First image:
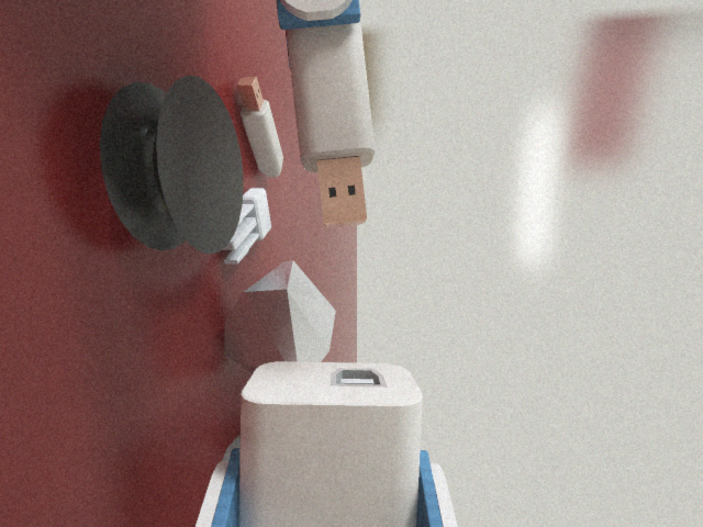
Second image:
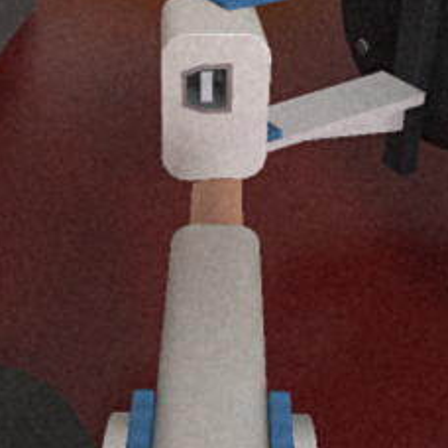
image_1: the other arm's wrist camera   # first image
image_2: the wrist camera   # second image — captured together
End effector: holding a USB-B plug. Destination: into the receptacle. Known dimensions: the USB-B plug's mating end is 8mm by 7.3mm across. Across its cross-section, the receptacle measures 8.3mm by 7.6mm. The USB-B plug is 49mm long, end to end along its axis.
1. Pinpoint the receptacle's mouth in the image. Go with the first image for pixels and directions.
(357, 377)

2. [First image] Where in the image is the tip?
(345, 224)

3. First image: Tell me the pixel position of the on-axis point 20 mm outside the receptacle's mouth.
(361, 276)

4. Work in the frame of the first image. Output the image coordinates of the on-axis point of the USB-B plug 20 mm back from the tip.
(333, 122)

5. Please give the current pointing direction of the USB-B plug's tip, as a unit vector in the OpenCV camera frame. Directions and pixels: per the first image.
[0.11, 0.99, -0.02]

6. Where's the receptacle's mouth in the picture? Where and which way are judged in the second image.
(207, 88)

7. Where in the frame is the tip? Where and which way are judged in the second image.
(216, 196)

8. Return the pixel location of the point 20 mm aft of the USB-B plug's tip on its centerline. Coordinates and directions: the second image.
(213, 308)

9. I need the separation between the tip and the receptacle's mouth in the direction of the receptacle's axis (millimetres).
29.8

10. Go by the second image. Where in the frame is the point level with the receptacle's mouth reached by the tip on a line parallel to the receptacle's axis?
(206, 104)

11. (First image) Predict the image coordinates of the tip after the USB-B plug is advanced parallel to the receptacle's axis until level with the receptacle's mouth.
(340, 376)

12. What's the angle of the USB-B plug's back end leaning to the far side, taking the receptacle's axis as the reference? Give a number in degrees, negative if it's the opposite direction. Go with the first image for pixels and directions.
4

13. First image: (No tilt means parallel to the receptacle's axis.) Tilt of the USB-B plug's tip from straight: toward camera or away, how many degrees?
Toward, 4°

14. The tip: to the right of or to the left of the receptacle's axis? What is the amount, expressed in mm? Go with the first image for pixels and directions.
3.4 mm left

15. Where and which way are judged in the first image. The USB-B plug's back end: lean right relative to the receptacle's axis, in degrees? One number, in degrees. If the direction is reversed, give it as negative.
-8
